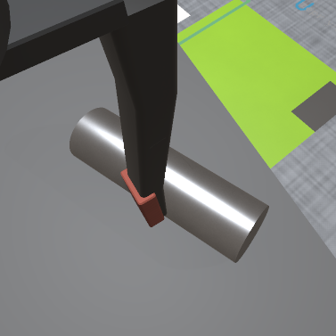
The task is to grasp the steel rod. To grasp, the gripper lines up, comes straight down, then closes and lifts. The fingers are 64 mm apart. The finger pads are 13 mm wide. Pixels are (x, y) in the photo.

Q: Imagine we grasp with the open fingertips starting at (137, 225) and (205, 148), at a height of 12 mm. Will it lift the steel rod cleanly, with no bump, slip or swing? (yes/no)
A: yes
